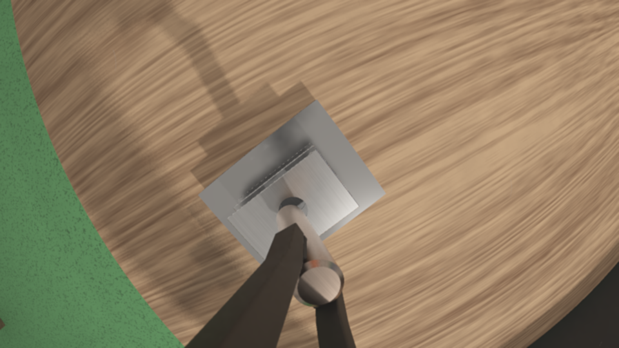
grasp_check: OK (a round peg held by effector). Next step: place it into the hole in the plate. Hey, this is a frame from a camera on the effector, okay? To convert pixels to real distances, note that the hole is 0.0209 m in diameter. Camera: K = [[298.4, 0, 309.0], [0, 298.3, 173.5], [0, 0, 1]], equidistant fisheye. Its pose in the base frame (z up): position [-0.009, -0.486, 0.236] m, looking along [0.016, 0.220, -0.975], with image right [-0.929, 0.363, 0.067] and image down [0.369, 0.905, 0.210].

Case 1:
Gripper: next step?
Tilt the round peg's rear end 5° left and 7° away from the camera, pivoting on its tip. Move the round peg 2.2 mm right and 1.9 mm toward the camera. Then push it straight in.
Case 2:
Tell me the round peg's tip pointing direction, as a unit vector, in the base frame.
[0.13, 0.08, -0.99]
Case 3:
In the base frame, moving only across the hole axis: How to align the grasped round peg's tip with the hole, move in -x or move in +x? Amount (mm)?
-x, 2.7 mm
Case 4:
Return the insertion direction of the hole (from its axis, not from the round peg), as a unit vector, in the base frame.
[0.00, 0.00, -1.00]
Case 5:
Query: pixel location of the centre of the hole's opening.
(293, 210)
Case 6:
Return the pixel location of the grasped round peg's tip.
(290, 218)
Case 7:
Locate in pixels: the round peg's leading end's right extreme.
(301, 217)
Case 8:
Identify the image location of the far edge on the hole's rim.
(293, 224)
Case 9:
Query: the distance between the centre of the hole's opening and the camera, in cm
21.3 cm
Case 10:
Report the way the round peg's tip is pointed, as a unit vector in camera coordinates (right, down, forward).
[-0.16, -0.09, 0.98]
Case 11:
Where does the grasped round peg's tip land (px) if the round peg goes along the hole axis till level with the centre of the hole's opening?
(290, 213)
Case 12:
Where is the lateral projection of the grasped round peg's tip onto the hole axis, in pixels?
(293, 215)
